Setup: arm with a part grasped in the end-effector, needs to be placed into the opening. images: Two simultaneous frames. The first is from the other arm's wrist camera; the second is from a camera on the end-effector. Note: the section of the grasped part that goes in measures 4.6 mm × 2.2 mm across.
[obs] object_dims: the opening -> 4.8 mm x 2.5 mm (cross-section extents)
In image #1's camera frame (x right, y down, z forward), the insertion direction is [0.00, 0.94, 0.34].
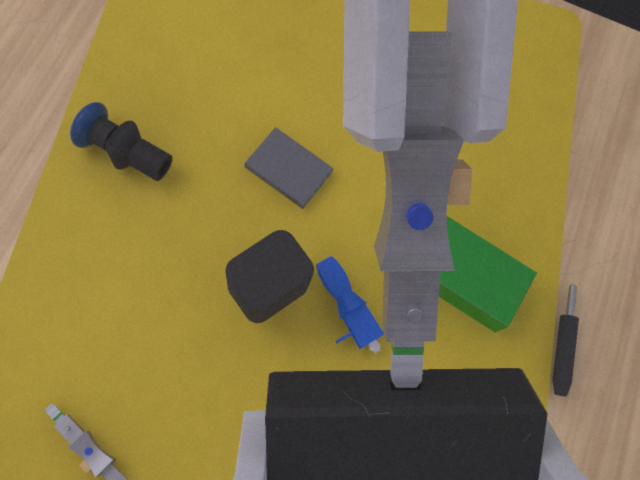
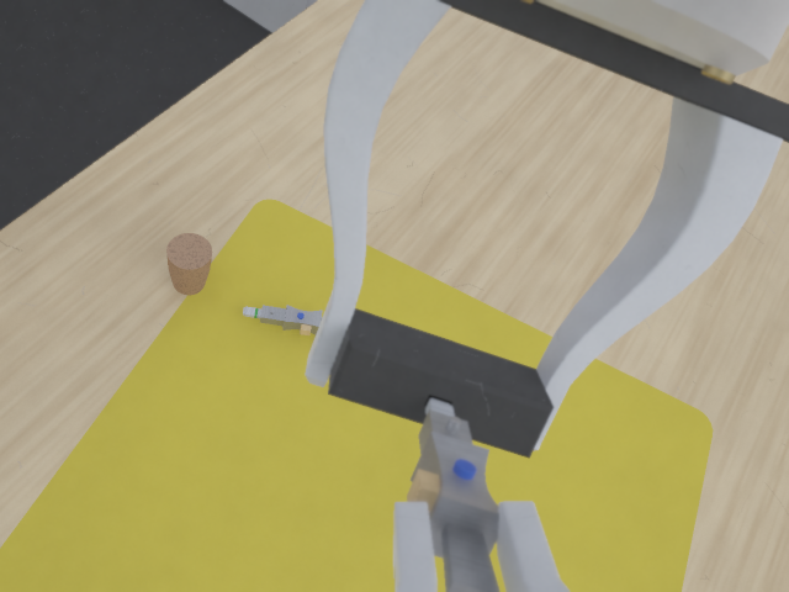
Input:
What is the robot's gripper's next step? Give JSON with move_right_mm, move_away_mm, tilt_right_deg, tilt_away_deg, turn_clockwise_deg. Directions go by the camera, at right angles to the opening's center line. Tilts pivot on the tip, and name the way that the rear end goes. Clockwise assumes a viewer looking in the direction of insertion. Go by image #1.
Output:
{"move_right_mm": 0.0, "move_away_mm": -0.1, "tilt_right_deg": 0, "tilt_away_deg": 0, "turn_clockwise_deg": 0}
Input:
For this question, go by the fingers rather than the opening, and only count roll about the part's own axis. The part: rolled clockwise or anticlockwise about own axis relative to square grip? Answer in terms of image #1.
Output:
Clockwise
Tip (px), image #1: (405, 384)
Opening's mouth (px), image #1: (405, 385)
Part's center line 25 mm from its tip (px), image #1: (413, 234)
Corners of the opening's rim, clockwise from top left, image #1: (389, 381), (419, 381), (422, 390), (391, 390)
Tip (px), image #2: (438, 404)
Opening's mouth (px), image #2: (438, 403)
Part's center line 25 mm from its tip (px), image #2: (451, 477)
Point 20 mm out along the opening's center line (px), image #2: (449, 459)
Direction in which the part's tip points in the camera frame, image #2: [-0.04, -0.32, 0.95]
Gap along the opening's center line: 0 mm
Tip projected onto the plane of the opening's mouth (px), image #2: (438, 404)
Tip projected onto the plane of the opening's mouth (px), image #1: (405, 385)
